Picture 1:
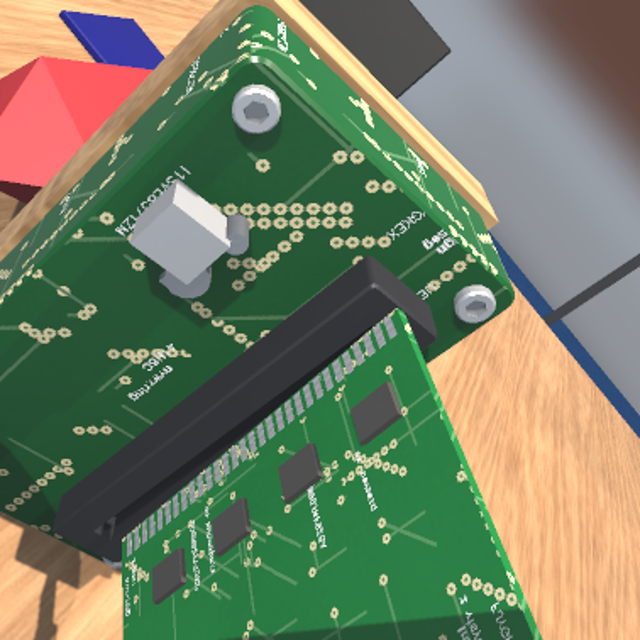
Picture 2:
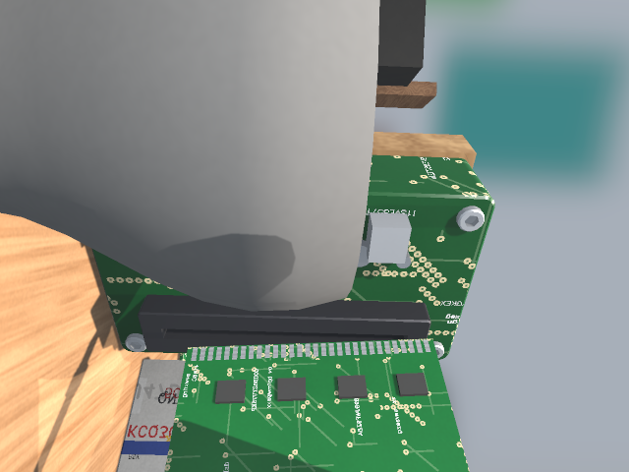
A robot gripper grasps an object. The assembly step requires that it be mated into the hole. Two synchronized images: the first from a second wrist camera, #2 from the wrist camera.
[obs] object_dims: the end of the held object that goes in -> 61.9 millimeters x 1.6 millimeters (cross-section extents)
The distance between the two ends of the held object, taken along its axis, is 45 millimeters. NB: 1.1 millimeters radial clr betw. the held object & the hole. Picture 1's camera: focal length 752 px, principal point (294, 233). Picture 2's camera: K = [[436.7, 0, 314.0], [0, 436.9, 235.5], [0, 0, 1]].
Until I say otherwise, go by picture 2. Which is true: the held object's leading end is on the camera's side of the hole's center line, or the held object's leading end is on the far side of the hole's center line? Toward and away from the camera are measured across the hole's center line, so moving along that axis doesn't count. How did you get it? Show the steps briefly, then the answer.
Picture 2: leading end at (311, 344), hole at (285, 337)
Picture 1: leading end at (249, 435), hole at (227, 444)
Let g be the gap along the axis, d the offset away from picture 2's camera, and s the offset to the right in picture 2
s ≈ 6.8 mm
In picture 2 it looks 1.3 mm out along the axis: 0.74 g + 0.68 d - 0.03 s = 1.3
In picture 1 it looks 3.3 mm across the axis (right is positive): 0.76 d + 0.65 s = 3.3
Solving: g = 3.4 mm, d = -1.5 mm
So: Camera's side
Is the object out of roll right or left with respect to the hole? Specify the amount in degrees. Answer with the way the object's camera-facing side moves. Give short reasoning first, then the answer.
Across its leading end, its midline runs from (192, 348) to (427, 339)
Matched to the hole, that would run from (192, 345) to (427, 342)
So it's rolled about 2° left
So: Left, 2°
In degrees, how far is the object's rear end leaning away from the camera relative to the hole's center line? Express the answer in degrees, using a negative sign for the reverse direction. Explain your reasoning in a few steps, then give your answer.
Leading end at (311, 344)
20 mm back along its center line: (314, 422)
If it were straight, that would be at (310, 415)
The difference has a component of 8.8 px away from the camera
At about 2.7 px/mm, that's 8.8 / 2.7 = 3.3 mm
Its rear end leans asin(3.3 / 20) = 9° that way, so its leading end points towards the camera
So: +9
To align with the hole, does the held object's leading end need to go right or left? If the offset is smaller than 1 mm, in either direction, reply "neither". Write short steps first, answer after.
Leading end at (311, 344), hole at (285, 337)
Gap along the axis ≈ 3.5 mm
Pushed straight in, it lands at (311, 333)
Its miss has a component of 26.1 px right
Scale that way ≈ 3.82 px/mm
Offset = 26.1 / 3.82 = 6.8 mm
So: Left
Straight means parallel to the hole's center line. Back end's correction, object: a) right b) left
b
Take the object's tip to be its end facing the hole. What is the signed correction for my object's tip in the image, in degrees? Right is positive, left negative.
3°
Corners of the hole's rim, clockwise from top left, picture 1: (93, 531), (371, 325), (389, 339), (111, 540)
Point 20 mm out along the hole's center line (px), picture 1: (221, 560)
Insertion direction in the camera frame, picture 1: [-0.03, -0.55, 0.83]
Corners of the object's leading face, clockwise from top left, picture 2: (192, 346), (428, 338), (427, 341), (193, 350)
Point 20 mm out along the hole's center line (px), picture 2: (280, 404)
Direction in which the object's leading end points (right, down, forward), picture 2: [-0.04, -0.69, 0.72]
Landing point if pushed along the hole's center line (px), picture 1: (250, 417)
